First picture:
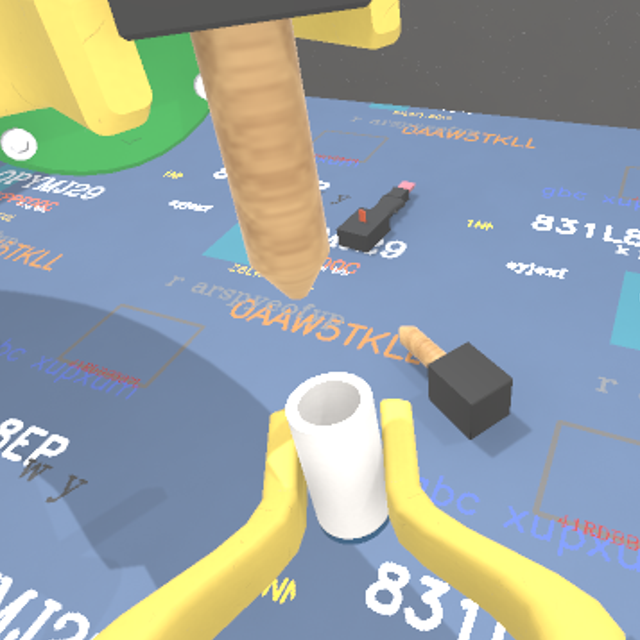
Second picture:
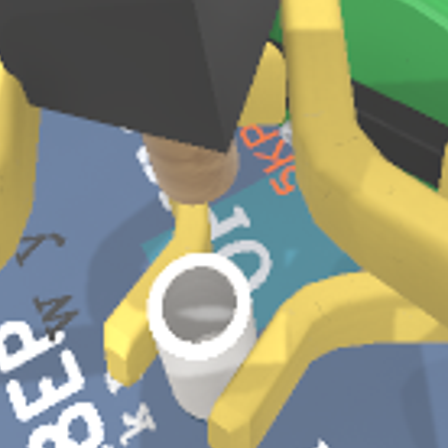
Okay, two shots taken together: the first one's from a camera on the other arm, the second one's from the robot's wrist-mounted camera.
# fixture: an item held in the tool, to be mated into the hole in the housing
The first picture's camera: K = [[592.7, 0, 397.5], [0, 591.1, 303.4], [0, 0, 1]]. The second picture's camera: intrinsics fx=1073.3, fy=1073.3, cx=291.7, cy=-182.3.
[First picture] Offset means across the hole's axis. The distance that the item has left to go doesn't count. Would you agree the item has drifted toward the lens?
Yes
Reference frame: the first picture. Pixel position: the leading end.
(298, 294)
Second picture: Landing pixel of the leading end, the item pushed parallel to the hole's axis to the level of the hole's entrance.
(219, 268)
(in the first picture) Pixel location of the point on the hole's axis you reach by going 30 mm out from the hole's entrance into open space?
(289, 236)
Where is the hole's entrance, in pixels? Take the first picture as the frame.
(329, 402)
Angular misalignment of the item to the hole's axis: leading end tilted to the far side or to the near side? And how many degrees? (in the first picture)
near side, 0.7°
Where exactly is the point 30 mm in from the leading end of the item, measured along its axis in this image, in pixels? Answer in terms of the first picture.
(244, 42)
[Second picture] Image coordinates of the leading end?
(202, 187)
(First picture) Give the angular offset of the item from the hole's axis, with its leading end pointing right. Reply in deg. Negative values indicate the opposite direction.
-1.5
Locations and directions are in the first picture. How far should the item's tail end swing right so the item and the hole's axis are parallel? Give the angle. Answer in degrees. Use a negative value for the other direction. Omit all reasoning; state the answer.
-1.5
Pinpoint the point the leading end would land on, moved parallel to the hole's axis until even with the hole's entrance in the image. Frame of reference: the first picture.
(330, 426)
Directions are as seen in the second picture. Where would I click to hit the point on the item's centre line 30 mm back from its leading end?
(166, 53)
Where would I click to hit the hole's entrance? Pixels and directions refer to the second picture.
(199, 304)
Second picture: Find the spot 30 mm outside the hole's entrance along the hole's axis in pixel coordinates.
(174, 205)
